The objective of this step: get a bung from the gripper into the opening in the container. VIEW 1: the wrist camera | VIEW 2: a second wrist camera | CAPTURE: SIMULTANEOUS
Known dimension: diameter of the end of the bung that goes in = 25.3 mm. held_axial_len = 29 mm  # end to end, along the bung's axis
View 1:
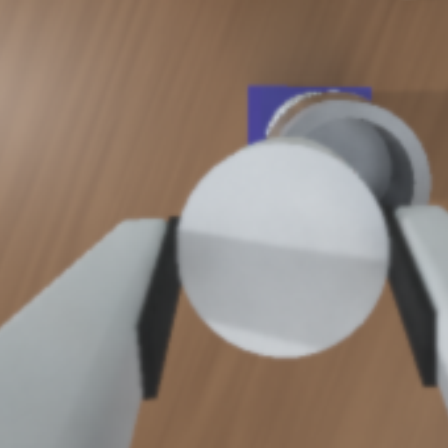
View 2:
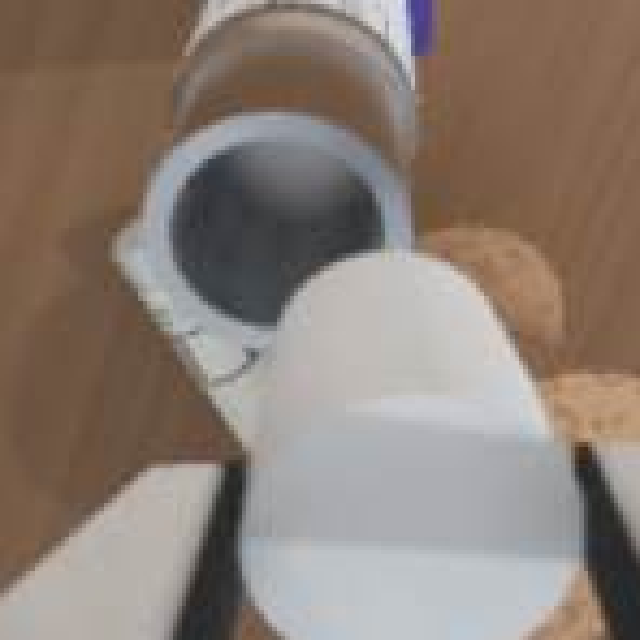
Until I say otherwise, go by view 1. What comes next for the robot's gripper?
Swing the bung's back end 3° right and 3° up in the image, pivoting on its leading end. Move the bung 13 mm right and 1 mm up in the image. Then push it straight in.
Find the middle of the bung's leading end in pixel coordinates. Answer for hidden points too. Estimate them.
x=289, y=204
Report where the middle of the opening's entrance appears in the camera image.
x=350, y=181
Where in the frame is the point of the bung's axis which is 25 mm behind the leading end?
x=283, y=241
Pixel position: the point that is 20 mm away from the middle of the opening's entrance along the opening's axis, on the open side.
x=361, y=195
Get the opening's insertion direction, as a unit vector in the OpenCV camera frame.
[0.02, 0.06, 1.00]
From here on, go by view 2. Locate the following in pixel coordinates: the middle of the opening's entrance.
x=277, y=237
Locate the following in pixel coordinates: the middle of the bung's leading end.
x=387, y=353
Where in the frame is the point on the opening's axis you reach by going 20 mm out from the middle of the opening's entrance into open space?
x=264, y=324
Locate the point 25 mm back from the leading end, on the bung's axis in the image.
x=409, y=508
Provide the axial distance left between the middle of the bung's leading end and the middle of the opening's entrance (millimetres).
27 mm
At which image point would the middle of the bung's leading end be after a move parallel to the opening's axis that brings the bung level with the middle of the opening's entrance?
x=383, y=232
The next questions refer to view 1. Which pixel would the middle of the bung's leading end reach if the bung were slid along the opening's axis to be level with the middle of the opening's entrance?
x=287, y=184
